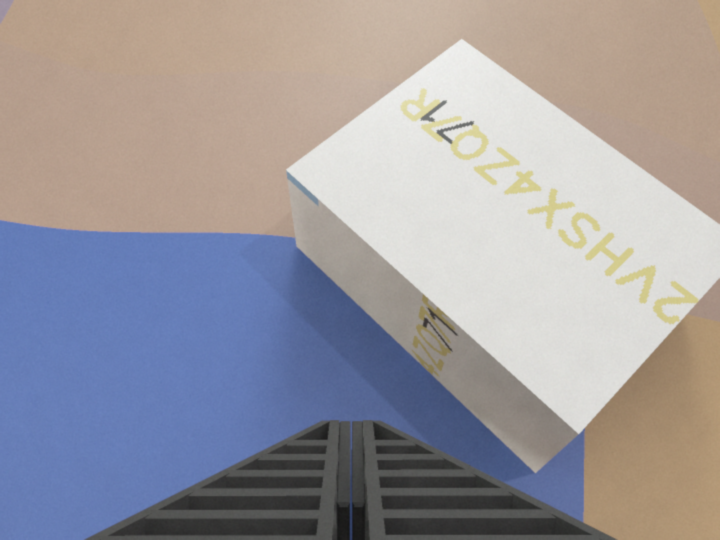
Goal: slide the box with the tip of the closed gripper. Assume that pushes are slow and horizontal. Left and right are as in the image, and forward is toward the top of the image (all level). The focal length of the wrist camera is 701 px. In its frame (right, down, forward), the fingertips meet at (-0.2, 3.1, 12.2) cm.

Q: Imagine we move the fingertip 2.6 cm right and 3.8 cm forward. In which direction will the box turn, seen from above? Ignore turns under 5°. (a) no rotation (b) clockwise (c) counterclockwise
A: a

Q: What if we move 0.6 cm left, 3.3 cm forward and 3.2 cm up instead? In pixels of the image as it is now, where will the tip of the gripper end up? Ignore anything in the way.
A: (316, 190)
